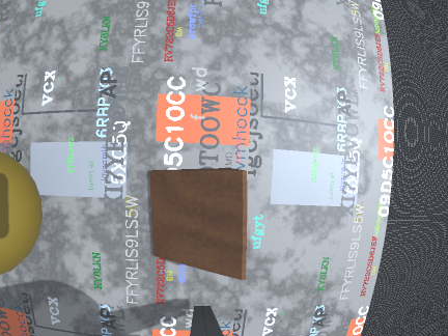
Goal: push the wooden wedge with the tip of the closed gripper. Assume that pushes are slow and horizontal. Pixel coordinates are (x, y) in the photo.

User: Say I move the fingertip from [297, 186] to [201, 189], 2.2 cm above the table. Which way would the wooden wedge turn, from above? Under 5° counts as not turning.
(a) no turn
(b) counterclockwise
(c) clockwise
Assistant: b
